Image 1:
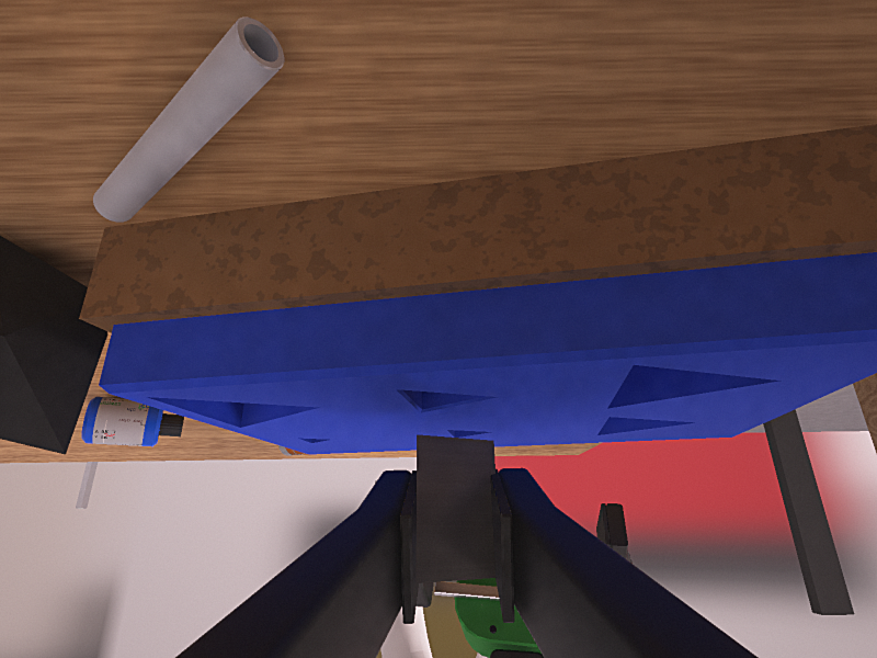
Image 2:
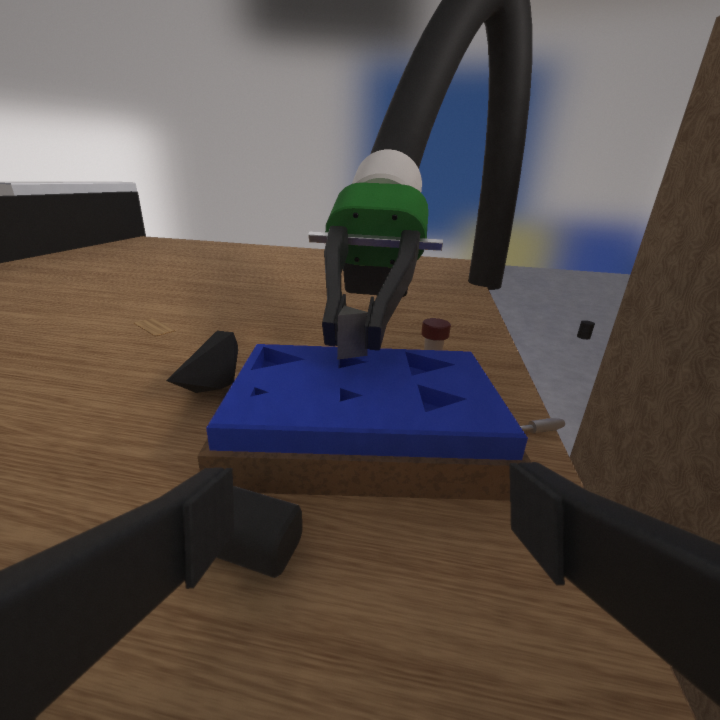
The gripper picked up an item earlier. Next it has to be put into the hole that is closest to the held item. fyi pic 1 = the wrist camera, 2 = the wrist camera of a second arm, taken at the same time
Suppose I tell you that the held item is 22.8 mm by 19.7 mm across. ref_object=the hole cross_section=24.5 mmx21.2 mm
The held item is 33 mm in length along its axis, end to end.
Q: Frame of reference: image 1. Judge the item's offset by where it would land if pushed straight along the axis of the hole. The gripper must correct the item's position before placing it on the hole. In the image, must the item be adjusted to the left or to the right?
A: To the left

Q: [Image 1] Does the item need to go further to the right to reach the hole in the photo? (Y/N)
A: N

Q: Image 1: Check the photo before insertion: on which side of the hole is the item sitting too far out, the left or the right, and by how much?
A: The right, 1.4 mm

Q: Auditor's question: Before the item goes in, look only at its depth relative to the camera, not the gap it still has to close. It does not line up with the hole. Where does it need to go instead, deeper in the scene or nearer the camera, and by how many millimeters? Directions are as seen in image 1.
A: Nearer the camera, 7.6 mm
